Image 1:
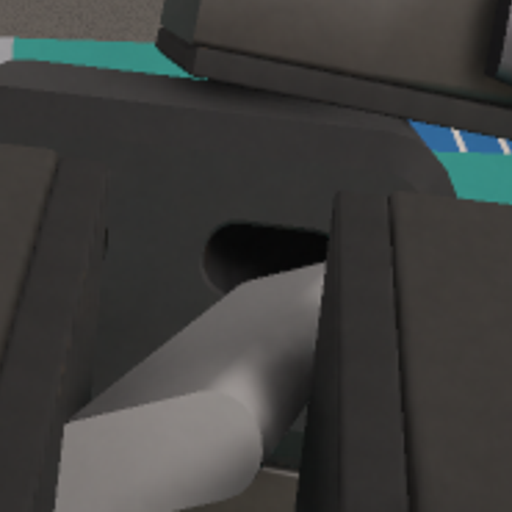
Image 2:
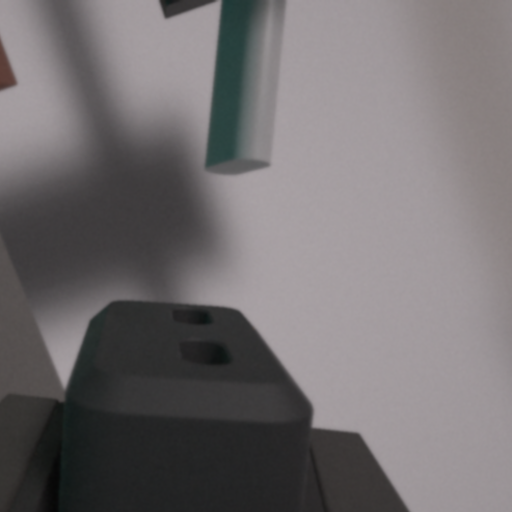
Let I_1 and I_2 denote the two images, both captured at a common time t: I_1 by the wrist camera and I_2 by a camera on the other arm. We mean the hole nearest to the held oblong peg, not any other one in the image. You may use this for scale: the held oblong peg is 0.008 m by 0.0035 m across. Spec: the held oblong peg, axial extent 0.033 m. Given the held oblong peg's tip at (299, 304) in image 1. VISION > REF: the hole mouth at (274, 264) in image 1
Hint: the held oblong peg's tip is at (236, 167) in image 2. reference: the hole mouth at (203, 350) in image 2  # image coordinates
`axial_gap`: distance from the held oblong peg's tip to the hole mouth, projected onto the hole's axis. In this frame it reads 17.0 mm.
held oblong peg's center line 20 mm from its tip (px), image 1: (225, 380)
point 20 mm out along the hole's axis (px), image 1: (280, 343)
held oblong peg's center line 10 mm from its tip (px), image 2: (247, 56)
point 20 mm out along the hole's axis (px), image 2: (222, 132)
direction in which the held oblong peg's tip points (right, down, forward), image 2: [-0.10, 0.99, -0.04]
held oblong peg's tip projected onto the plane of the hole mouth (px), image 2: (219, 354)
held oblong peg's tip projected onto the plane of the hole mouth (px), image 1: (291, 244)

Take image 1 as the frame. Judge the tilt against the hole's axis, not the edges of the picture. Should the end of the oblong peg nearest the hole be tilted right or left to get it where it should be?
left

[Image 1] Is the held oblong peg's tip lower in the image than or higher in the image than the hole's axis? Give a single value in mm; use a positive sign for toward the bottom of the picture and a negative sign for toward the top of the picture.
-1.3

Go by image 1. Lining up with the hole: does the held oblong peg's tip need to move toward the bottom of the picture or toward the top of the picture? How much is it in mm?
1.3 mm down

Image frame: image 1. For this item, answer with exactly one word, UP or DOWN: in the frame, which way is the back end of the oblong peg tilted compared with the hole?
UP

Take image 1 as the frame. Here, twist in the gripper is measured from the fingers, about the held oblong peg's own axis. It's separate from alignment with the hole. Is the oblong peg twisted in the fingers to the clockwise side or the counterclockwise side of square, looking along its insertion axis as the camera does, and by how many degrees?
the counterclockwise side, 21 degrees

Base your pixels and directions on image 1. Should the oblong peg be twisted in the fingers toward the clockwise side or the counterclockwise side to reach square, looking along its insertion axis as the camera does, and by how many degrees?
the clockwise side, 21 degrees

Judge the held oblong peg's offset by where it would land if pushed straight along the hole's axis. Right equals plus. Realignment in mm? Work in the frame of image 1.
-1.1 mm

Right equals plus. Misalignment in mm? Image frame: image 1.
1.1 mm

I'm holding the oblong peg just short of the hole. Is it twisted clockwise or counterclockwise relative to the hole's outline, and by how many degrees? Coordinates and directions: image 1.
Counterclockwise, 22 degrees.
